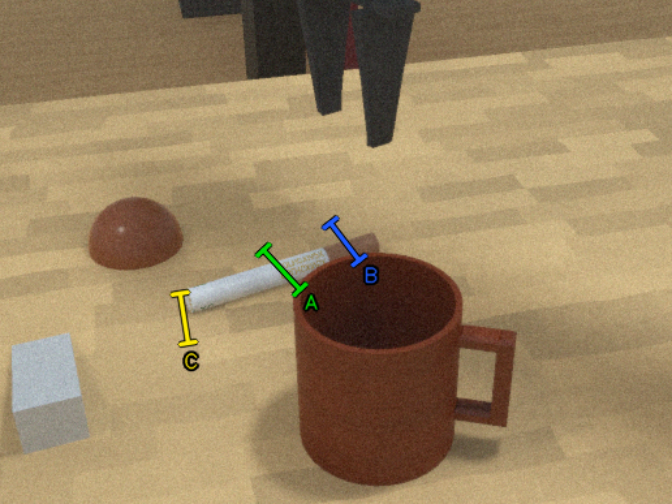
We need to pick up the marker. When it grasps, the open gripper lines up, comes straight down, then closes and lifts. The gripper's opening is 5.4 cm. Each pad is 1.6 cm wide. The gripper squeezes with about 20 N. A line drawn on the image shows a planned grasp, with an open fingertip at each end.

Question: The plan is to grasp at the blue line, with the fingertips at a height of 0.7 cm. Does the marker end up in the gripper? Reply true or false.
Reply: true
